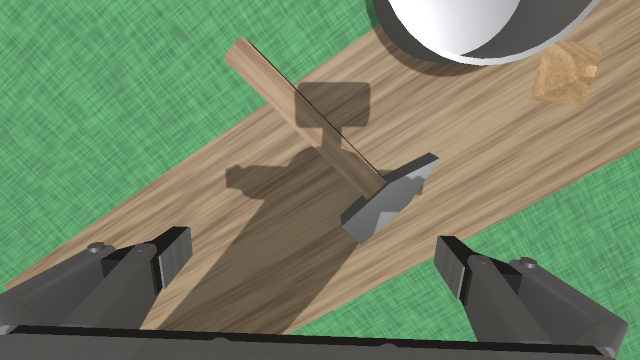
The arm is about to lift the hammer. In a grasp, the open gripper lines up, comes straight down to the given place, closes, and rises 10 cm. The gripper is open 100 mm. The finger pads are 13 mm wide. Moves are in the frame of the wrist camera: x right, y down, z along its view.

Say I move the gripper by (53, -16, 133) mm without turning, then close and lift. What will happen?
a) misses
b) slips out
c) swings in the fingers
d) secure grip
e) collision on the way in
d
